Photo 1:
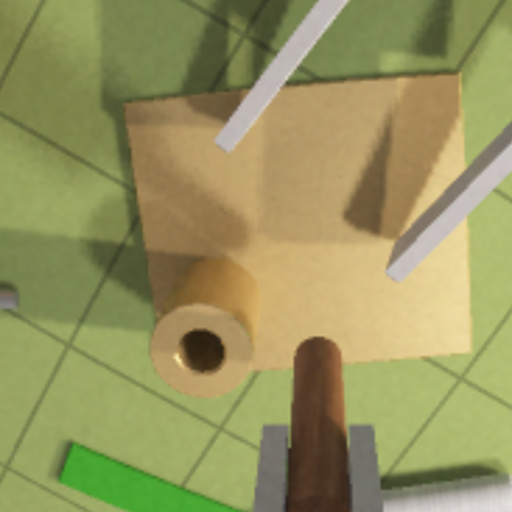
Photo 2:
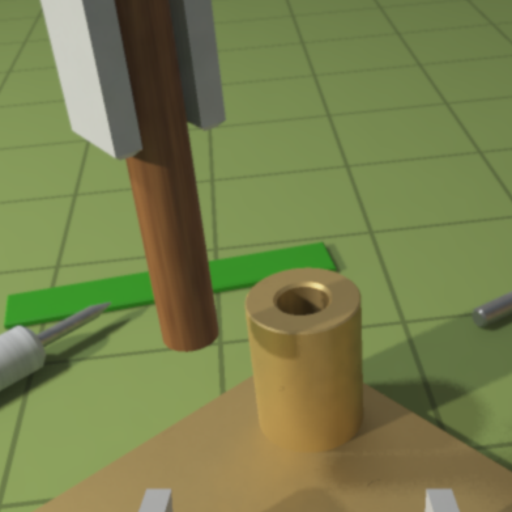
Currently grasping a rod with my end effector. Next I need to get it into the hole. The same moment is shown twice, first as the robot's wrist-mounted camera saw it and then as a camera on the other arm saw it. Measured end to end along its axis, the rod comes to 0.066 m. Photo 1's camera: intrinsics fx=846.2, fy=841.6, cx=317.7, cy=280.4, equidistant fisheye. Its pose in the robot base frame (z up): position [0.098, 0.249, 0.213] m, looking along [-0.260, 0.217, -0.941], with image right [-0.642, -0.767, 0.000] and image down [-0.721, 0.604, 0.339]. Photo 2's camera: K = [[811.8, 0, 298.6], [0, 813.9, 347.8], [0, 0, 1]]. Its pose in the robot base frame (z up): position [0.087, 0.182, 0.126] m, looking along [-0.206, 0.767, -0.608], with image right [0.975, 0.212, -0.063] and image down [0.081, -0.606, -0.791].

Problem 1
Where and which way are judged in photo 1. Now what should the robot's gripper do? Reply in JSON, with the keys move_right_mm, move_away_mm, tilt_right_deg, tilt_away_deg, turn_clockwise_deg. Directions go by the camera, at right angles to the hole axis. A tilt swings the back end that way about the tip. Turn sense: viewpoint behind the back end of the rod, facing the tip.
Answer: {"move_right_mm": -28.3, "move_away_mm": 5.7, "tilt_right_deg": 0, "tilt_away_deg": 0, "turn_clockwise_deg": 0}
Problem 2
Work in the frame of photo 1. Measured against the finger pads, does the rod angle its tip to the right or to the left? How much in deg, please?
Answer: 0°
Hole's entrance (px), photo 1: [200, 352]
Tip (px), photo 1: [318, 358]
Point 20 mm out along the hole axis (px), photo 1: [189, 389]
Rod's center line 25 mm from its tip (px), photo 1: [318, 407]
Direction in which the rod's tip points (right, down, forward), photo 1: [0.00, -0.34, 0.94]
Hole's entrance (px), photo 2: [302, 298]
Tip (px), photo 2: [190, 334]
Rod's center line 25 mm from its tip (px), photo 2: [171, 224]
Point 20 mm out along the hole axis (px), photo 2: [296, 217]
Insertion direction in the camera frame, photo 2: [0.06, 0.79, 0.61]
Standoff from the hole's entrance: 5.2 mm
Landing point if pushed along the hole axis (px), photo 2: [194, 354]
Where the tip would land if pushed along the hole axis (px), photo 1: [318, 349]
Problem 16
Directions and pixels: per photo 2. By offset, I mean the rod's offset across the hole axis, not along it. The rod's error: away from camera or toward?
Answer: Toward the camera.
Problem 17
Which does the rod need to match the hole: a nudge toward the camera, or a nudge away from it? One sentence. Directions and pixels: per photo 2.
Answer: It needs a nudge away from the camera.
